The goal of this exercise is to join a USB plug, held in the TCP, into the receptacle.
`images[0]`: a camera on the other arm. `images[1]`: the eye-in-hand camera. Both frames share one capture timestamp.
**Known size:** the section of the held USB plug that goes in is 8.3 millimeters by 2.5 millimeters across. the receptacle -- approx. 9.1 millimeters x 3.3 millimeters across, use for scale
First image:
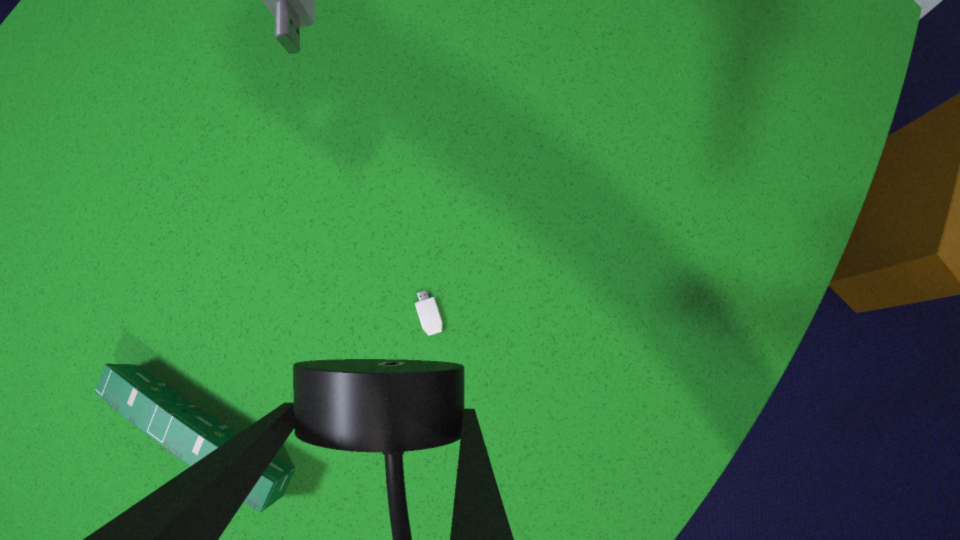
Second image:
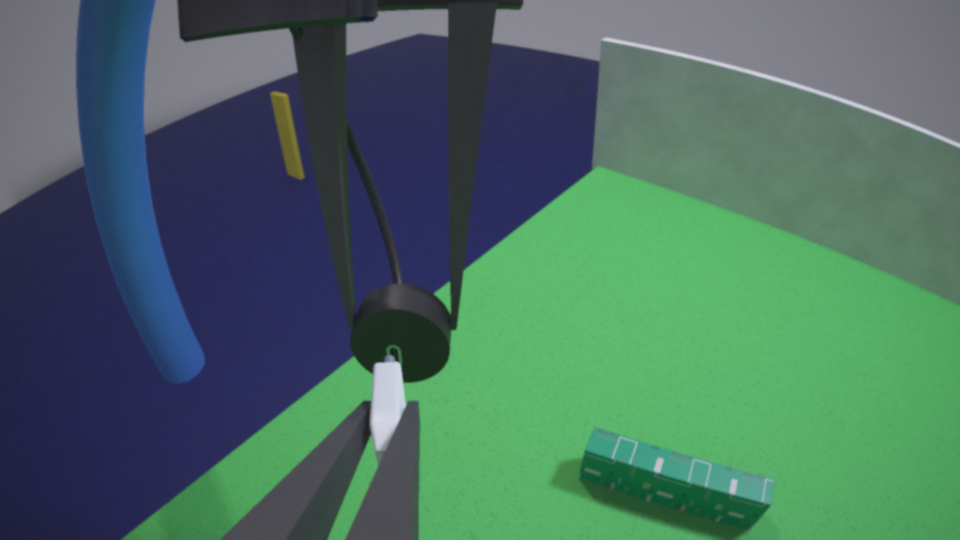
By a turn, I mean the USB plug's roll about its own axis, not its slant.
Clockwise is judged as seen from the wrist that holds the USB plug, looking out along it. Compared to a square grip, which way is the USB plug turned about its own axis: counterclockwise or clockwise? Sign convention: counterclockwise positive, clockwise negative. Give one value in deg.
-2
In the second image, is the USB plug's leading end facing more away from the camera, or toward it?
Away
